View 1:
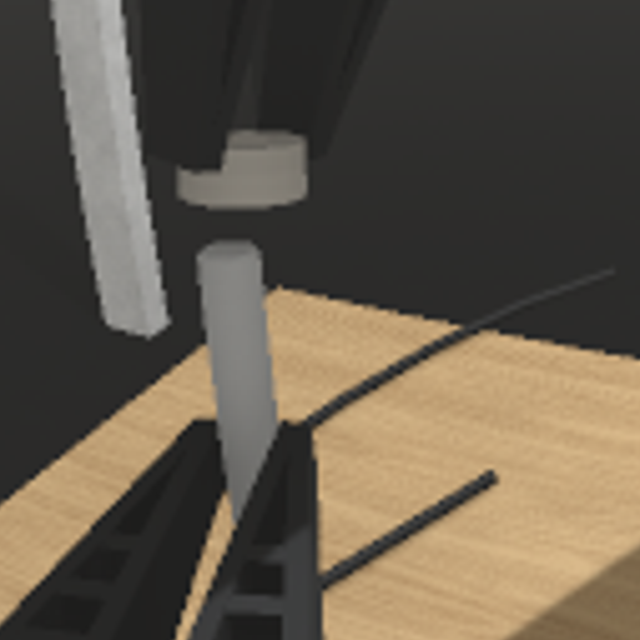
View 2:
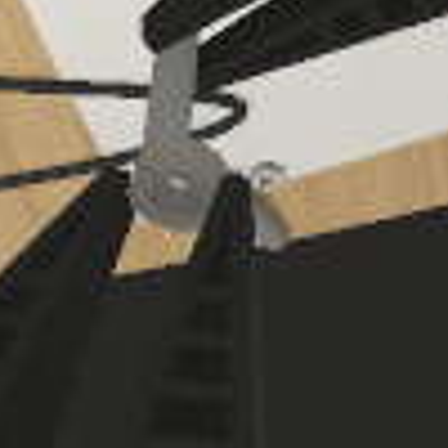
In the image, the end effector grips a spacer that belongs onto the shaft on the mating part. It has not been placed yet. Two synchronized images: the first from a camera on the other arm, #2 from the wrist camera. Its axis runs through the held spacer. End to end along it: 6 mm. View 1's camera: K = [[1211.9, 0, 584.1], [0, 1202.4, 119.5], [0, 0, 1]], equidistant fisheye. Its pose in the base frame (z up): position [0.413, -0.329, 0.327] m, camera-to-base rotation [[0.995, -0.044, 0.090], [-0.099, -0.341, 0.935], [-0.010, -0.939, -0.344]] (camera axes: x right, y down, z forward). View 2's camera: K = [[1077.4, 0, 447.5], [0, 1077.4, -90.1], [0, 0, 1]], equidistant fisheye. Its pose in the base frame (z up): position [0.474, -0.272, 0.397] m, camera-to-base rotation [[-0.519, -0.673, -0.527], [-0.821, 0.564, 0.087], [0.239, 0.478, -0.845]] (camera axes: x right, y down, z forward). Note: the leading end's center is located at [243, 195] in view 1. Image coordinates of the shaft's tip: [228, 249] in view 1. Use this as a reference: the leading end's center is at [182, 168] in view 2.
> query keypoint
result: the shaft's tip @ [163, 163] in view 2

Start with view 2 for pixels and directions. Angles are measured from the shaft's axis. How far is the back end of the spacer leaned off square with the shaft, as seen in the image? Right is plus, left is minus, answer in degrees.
-5°

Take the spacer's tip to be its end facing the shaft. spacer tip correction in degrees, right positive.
-5

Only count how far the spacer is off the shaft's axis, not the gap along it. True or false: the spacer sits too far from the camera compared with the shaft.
False

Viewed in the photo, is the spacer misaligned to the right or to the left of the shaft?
Right
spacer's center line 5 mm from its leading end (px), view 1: [242, 152]
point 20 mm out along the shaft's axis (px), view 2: [154, 258]
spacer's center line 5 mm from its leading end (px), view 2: [177, 193]
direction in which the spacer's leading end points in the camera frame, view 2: [-0.02, -0.55, 0.84]
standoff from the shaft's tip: 9.2 mm
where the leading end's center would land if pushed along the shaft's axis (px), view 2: [186, 126]
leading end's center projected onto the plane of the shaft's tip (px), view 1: [250, 271]

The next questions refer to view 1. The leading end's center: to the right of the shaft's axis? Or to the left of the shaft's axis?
right
